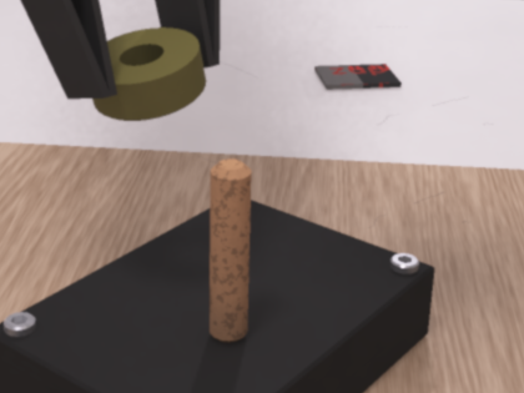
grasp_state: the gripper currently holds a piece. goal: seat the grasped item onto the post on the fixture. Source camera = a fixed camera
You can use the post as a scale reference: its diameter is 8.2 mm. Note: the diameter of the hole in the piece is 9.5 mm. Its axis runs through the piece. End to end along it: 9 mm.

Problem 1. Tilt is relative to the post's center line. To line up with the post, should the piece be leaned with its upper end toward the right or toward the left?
Its upper end should be leaned toward the right.
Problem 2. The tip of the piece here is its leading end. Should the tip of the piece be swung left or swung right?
It should be swung left.
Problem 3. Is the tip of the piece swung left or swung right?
It's swung right.
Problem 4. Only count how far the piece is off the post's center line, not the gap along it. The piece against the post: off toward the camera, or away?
away
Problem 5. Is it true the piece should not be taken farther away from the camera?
Yes
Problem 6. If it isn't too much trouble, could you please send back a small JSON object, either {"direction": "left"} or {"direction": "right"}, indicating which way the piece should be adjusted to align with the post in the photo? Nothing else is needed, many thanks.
{"direction": "right"}
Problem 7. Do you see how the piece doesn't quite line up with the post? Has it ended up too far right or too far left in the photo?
It's ended up too far left.
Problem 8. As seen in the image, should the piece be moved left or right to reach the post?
Right
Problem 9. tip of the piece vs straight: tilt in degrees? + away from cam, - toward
+9°
